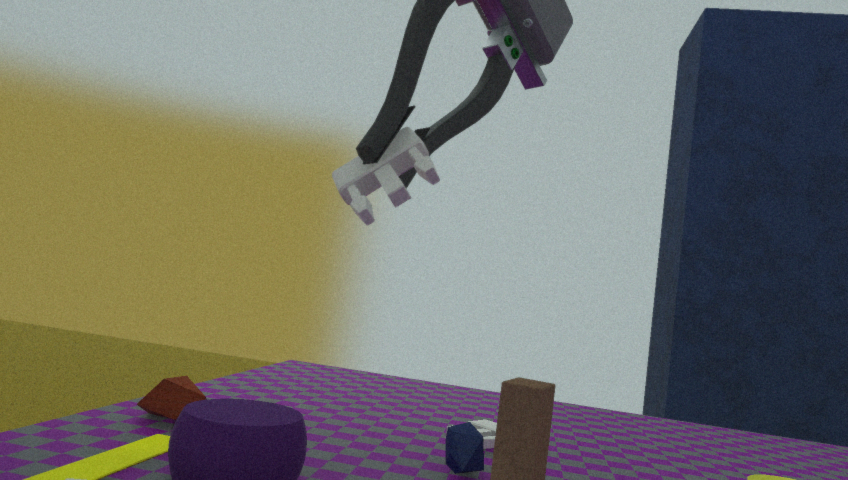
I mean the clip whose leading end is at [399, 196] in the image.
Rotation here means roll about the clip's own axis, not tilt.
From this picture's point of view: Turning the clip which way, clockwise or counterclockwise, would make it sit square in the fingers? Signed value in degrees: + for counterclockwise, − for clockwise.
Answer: 6
